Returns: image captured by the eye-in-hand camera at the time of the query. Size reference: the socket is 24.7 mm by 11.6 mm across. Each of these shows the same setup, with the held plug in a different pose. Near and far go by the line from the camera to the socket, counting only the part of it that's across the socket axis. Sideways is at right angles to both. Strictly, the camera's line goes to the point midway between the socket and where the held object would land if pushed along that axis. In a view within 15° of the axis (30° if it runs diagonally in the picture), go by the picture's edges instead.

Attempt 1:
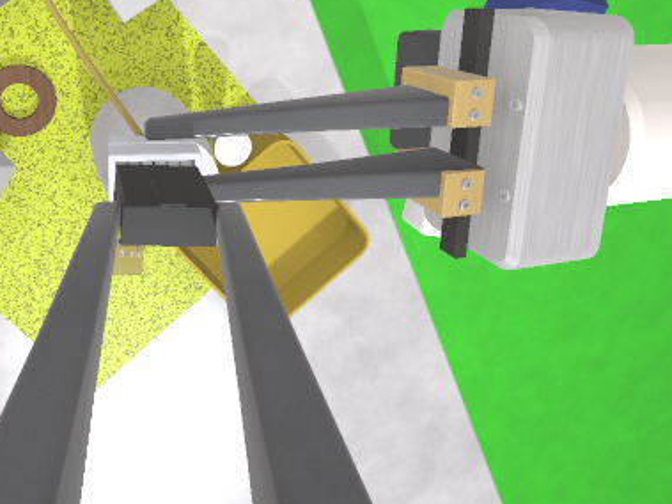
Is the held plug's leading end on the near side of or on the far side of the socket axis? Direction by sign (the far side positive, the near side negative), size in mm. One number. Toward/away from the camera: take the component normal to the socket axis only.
-2

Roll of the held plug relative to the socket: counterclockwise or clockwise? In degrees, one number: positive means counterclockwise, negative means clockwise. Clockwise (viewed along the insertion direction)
-6

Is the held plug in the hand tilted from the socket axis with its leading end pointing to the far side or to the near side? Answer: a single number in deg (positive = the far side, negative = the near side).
-8

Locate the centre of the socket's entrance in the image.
(155, 178)

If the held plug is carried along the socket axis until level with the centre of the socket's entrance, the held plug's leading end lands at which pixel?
(153, 171)

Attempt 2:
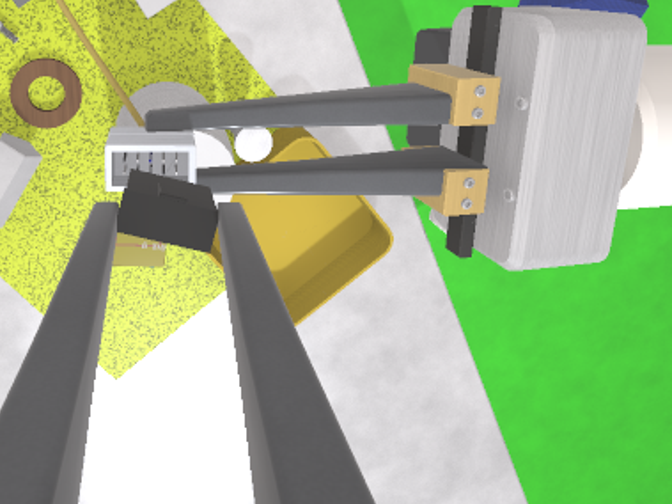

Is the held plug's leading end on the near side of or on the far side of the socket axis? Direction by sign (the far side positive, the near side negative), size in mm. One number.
3

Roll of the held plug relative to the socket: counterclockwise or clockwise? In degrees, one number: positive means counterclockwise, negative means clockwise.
-14

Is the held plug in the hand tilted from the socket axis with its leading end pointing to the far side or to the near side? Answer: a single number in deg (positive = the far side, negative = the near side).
6

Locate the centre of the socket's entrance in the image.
(150, 168)

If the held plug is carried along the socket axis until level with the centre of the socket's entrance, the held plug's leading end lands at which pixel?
(166, 177)

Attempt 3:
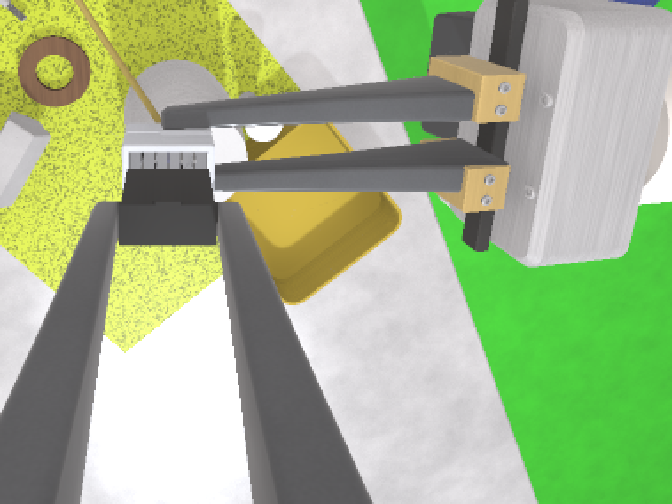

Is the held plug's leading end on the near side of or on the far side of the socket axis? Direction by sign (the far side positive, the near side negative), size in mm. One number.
0

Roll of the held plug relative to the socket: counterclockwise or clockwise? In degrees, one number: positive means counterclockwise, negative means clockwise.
0

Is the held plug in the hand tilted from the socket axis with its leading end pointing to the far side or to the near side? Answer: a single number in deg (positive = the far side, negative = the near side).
0

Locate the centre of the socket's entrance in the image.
(168, 169)

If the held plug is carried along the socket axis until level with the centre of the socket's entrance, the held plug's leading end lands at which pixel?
(168, 169)

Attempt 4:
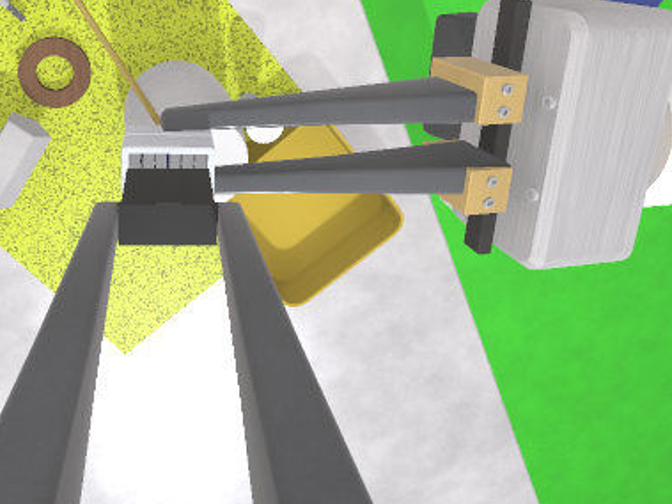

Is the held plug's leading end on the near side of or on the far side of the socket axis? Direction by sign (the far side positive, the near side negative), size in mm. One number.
0

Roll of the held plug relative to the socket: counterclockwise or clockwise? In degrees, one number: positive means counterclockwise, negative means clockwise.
0

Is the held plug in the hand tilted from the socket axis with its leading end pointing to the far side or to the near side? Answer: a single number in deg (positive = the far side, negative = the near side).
0

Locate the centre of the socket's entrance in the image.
(168, 171)

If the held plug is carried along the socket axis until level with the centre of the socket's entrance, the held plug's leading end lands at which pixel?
(168, 171)

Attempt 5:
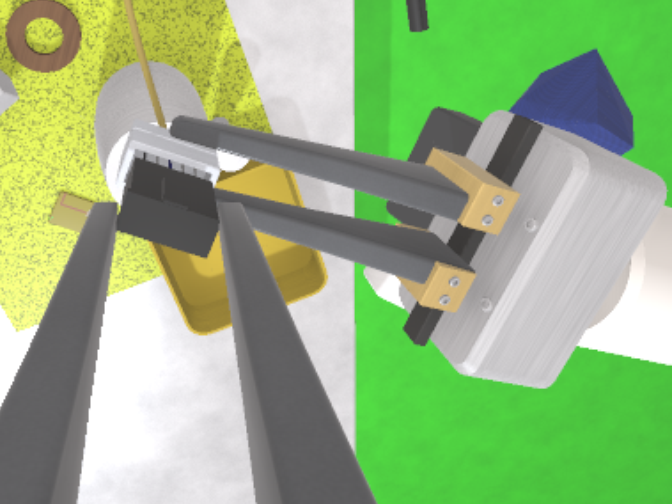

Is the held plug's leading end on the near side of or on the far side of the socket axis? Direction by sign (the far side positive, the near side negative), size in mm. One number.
0

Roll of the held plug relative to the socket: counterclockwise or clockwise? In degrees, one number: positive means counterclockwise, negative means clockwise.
0

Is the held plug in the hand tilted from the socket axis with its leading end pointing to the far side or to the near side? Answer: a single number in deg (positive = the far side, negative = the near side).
0

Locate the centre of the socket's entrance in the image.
(167, 178)

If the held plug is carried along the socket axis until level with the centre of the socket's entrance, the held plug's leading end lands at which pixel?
(168, 177)

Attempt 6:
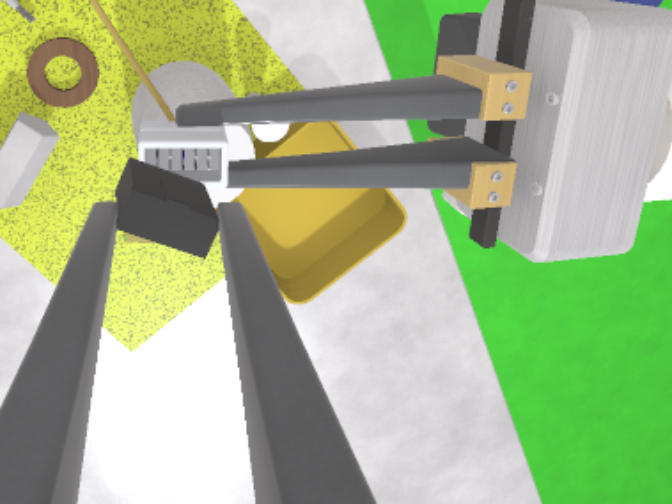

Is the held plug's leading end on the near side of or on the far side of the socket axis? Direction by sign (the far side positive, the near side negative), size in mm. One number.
0

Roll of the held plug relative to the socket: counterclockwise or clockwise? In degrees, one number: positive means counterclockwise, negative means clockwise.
-23

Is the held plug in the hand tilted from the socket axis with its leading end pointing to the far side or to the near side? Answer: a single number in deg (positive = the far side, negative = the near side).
1

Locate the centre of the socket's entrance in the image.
(183, 165)

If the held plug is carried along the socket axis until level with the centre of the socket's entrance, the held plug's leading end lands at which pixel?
(160, 165)

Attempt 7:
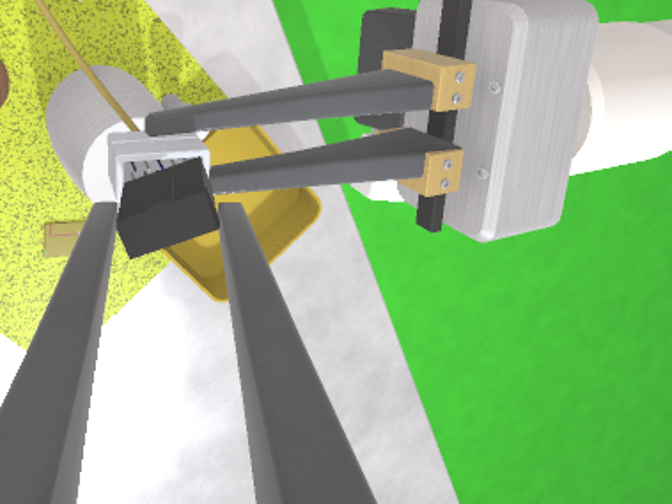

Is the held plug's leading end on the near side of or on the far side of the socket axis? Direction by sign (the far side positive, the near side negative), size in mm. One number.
0

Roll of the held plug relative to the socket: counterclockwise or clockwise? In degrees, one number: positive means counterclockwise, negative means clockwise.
21

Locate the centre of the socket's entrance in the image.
(163, 177)

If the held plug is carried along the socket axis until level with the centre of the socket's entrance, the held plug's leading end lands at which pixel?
(163, 177)

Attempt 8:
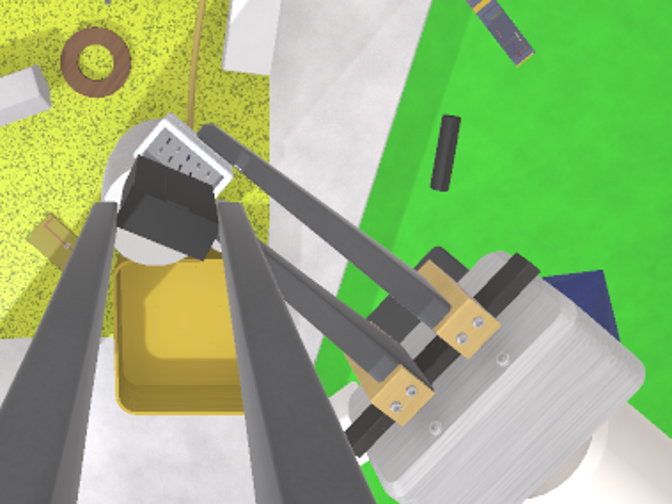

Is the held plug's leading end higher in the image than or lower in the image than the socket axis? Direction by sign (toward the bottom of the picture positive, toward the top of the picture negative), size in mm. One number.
3

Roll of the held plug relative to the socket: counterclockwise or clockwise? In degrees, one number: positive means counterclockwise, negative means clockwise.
15

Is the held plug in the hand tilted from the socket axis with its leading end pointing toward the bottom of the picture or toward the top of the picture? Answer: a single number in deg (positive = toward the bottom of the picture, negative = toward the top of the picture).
-11

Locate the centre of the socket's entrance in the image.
(182, 165)

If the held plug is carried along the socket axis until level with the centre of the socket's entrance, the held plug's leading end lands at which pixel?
(172, 176)
